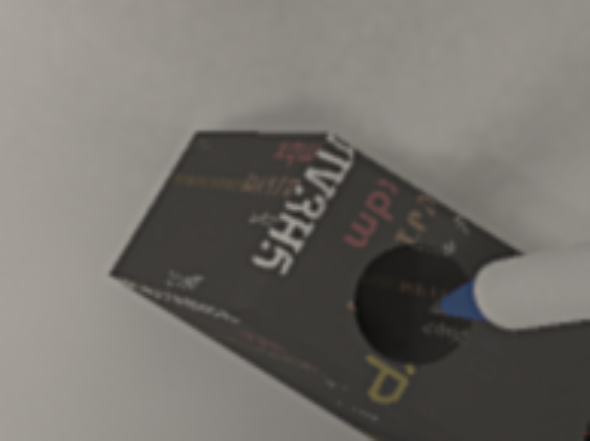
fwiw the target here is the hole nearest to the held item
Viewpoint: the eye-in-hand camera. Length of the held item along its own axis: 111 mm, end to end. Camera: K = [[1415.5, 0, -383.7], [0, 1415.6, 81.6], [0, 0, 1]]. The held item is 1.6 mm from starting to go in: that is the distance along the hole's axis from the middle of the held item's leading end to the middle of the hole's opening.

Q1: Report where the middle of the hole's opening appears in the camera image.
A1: [414, 304]

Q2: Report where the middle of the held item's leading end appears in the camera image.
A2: [432, 308]

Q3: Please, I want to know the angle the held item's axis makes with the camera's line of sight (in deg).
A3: 31°

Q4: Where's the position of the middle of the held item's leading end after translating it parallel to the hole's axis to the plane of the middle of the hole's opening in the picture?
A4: [424, 307]

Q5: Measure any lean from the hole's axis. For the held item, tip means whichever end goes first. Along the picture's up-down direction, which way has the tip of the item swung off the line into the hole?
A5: Downward

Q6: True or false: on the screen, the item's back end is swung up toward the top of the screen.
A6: True

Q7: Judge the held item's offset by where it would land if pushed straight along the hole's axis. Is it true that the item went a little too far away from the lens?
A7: Yes

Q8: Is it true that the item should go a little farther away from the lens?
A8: No

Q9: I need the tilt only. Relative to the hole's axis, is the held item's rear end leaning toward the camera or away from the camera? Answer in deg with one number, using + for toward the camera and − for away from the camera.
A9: +3

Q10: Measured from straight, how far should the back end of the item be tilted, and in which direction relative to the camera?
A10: 3°, away from the camera

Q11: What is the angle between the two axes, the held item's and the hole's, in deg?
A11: 14°
